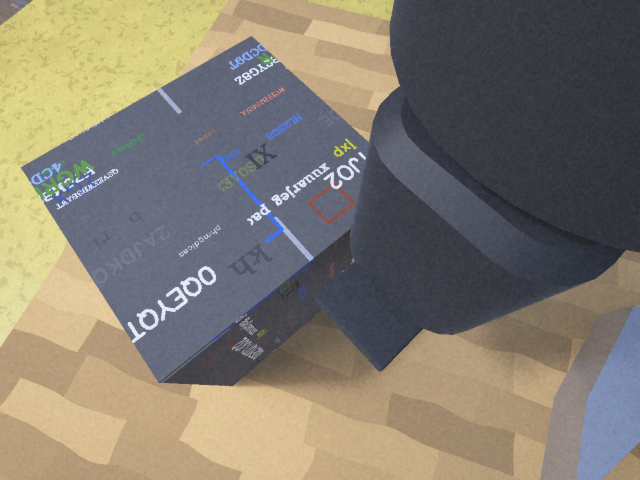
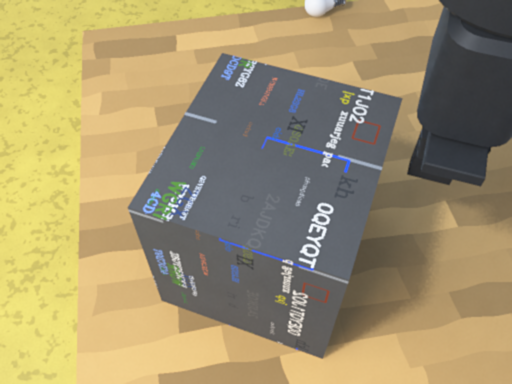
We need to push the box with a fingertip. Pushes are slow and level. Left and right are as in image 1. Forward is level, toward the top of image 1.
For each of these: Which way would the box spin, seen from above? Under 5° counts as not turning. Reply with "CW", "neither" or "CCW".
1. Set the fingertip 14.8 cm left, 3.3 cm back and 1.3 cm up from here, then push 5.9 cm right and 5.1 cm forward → neither
